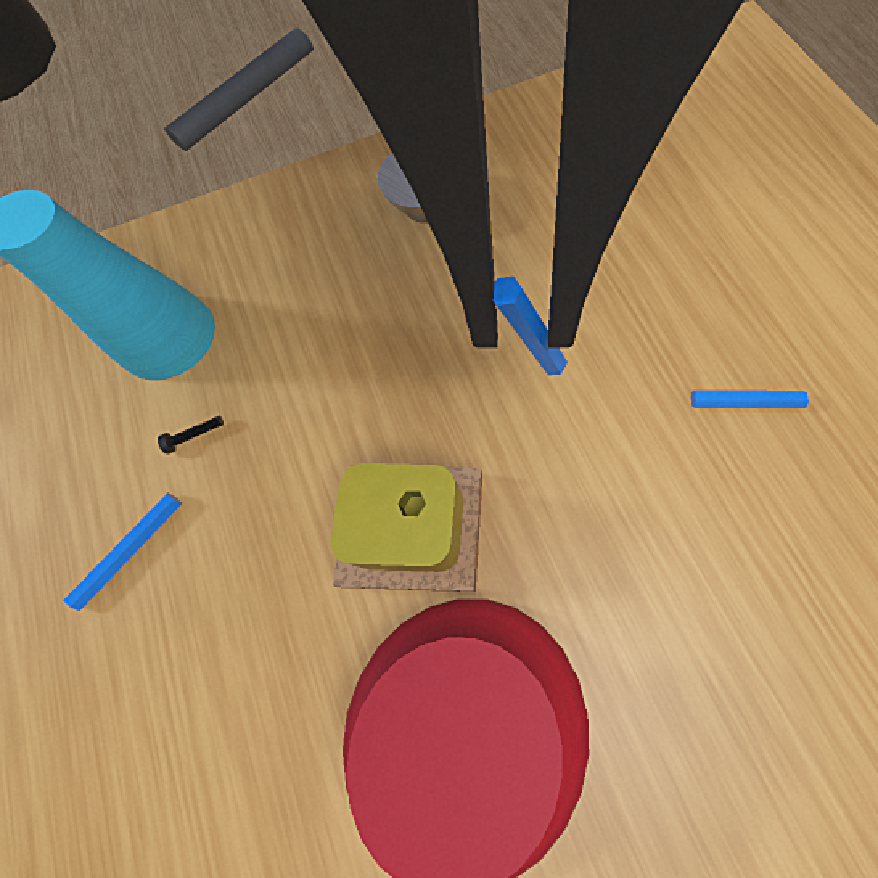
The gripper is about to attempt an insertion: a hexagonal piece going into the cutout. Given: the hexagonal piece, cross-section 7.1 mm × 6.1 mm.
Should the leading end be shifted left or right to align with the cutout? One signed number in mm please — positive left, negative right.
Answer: +40.5
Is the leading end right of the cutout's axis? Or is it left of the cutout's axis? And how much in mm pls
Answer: right, 40.5 mm
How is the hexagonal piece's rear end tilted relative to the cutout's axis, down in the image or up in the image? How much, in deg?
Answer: down, 1°
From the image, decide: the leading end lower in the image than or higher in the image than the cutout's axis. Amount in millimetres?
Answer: higher, 29.7 mm
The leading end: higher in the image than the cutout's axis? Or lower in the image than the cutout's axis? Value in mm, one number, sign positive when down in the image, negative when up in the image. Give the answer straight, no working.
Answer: -29.7
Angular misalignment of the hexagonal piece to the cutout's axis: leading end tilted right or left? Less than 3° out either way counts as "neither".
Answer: right
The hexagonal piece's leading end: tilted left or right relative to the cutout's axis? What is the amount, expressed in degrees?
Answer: right, 17°
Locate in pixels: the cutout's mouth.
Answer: (411, 503)
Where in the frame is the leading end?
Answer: (554, 363)
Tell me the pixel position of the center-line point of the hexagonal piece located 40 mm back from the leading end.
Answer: (506, 293)
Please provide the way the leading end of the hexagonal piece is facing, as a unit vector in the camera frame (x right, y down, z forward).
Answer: [0.28, 0.40, 0.87]
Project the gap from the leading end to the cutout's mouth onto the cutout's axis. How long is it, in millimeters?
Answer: Can't tell exactly from nearly end-on: roughly 23 to 42 mm. A look from the side would help.
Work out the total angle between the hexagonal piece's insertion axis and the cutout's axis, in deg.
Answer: 17°
